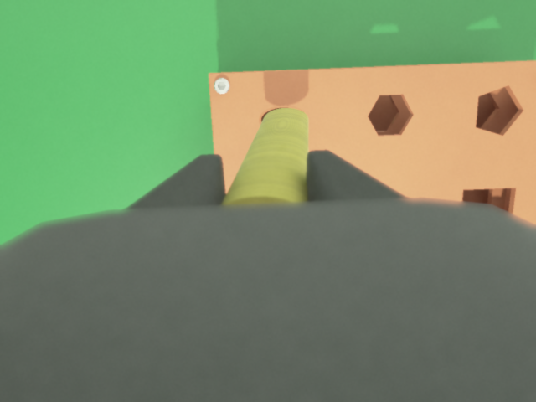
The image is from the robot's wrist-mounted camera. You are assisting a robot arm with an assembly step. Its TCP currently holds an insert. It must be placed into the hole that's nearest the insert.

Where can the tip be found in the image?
[285, 119]
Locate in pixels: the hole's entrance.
[283, 119]
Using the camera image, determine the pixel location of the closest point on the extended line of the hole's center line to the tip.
[284, 121]
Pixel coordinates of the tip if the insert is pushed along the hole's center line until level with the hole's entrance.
[284, 118]
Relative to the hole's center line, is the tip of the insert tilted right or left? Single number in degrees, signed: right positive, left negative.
6
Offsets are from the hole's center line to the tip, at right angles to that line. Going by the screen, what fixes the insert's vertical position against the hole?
Bring it lower
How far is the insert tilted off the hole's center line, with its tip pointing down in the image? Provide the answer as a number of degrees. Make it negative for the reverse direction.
-9
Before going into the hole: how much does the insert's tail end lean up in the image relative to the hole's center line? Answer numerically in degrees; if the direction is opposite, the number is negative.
-9
